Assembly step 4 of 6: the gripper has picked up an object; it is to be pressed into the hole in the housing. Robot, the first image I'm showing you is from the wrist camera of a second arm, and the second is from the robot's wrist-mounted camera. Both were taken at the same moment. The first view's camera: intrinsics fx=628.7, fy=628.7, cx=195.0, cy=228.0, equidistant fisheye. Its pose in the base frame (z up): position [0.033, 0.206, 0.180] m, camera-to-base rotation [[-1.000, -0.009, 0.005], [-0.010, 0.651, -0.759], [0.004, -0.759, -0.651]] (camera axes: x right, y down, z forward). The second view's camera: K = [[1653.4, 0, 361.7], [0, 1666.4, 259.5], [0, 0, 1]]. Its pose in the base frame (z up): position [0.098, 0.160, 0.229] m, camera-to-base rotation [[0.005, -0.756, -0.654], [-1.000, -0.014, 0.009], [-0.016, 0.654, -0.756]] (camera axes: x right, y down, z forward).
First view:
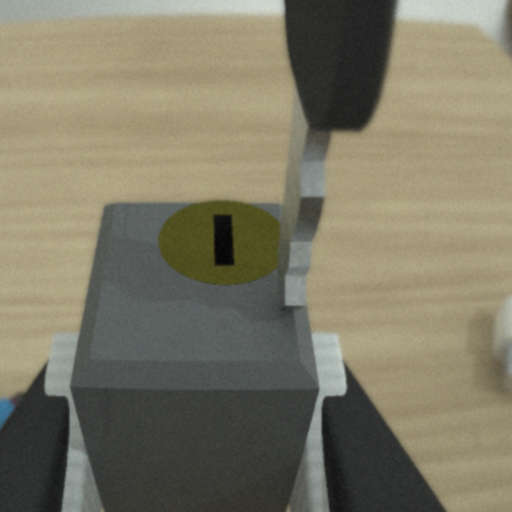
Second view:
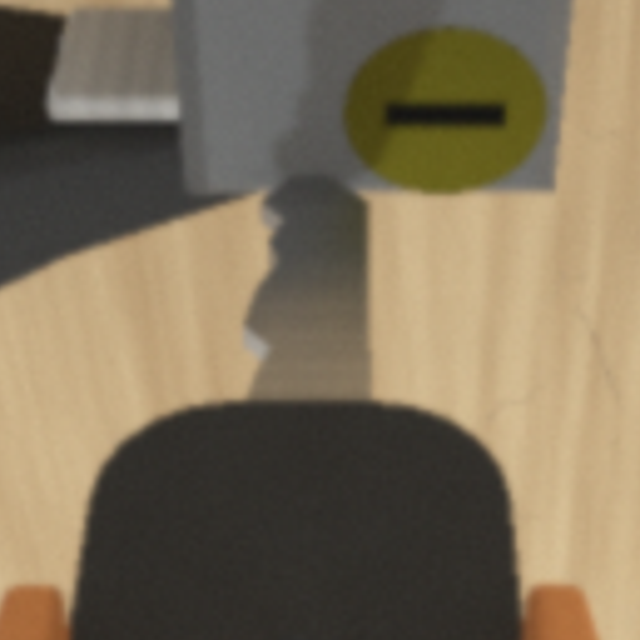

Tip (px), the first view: (288, 300)
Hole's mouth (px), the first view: (223, 239)
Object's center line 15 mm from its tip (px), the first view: (305, 175)
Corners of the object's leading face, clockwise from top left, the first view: (277, 291), (296, 291), (299, 310), (279, 310)
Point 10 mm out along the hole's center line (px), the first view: (226, 163)
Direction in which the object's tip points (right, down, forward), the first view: [0.00, 0.77, 0.63]
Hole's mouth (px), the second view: (445, 113)
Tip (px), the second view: (310, 185)
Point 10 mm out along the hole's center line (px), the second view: (451, 203)
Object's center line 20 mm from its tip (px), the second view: (304, 381)
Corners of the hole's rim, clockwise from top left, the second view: (384, 101), (507, 101), (505, 126), (383, 126)
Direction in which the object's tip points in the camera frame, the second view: [-0.01, -0.65, 0.76]
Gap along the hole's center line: 0.2 mm
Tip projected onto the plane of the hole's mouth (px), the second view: (310, 184)
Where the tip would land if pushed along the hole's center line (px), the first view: (288, 302)
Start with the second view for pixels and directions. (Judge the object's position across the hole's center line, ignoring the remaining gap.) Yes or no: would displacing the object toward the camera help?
Yes
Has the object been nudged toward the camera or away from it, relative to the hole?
Away from it
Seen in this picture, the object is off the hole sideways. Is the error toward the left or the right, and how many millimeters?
Toward the left, 9.7 mm
